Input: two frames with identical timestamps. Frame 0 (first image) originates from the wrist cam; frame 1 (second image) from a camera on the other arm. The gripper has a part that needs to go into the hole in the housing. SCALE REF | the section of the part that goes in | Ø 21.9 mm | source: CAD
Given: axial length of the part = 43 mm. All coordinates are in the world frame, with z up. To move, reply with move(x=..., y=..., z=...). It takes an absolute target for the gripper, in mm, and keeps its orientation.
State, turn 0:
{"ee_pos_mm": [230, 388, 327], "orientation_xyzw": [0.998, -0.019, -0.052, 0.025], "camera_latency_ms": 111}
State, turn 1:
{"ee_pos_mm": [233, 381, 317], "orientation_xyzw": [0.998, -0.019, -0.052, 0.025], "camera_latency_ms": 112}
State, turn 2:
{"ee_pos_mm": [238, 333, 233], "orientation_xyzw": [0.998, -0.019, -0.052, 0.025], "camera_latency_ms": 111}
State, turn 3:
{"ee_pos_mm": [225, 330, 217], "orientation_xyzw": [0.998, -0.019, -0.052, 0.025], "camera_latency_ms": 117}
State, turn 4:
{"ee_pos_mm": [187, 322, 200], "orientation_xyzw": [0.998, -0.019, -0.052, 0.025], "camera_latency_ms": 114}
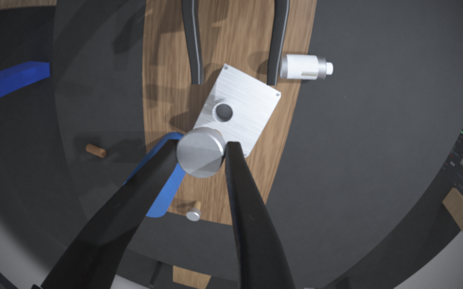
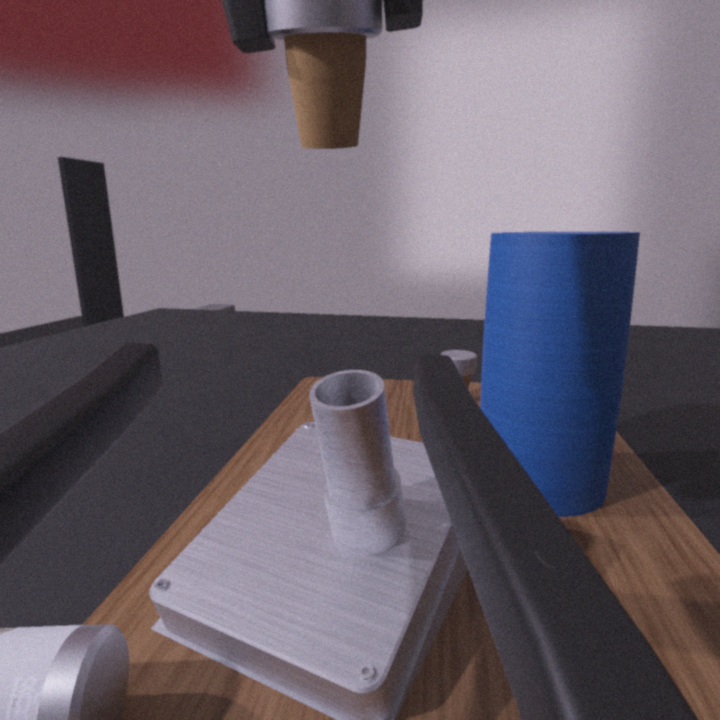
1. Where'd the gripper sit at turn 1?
[233, 381, 317]
